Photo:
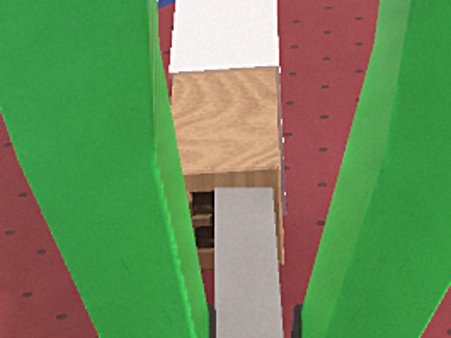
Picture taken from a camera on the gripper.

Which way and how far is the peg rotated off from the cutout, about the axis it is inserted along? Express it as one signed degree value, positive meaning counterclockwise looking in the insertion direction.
-5°

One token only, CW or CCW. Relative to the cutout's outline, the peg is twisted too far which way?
CW

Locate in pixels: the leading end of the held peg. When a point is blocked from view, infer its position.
[243, 211]

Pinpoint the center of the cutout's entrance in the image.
[225, 220]

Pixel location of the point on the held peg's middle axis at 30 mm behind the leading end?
[246, 315]

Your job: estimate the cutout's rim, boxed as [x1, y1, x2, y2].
[192, 190, 258, 250]

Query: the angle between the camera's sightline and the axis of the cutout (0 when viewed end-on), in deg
29°

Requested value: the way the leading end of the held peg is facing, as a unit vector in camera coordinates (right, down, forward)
[0.00, -0.64, 0.77]

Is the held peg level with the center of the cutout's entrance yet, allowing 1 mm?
Yes

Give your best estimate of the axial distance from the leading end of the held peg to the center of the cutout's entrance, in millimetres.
0 mm

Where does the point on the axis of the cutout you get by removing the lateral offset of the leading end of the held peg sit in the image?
[225, 221]

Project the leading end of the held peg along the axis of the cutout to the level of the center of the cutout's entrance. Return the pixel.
[243, 210]
